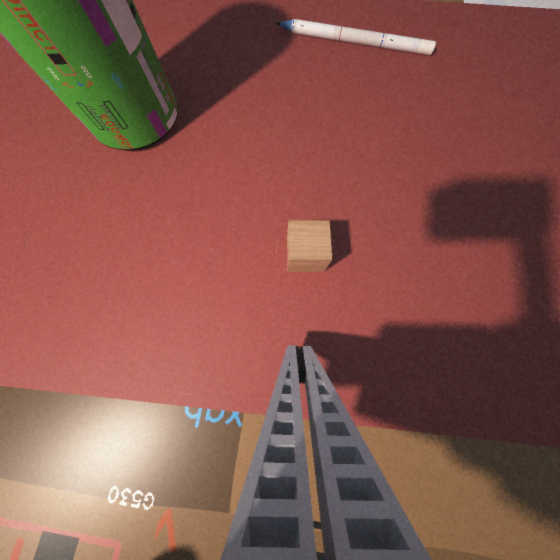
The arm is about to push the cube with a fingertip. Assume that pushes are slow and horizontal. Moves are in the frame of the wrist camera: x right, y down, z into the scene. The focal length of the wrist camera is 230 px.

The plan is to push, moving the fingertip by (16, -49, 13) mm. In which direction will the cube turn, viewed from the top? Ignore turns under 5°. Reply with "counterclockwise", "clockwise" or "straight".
counterclockwise

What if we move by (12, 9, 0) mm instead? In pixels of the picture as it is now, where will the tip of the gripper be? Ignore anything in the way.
(322, 369)
